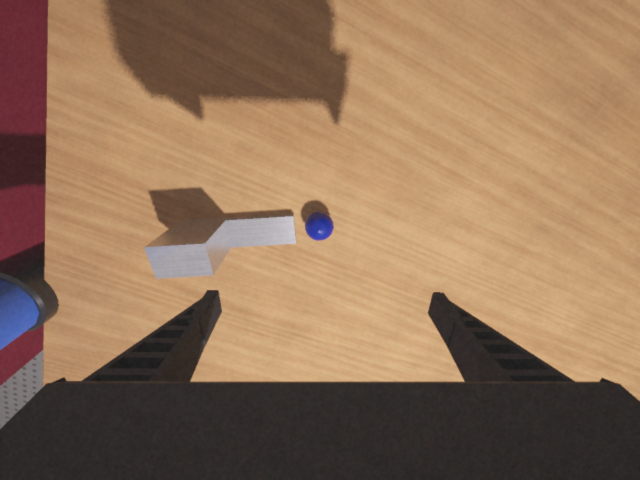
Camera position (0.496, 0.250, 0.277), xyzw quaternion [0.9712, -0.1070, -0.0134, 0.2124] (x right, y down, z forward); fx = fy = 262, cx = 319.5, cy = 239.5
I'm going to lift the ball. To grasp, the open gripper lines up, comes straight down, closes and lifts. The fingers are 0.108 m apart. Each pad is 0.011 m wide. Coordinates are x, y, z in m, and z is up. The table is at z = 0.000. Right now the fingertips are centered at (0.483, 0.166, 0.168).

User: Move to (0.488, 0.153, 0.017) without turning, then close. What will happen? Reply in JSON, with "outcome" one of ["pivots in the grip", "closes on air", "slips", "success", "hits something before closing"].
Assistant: {"outcome": "success"}
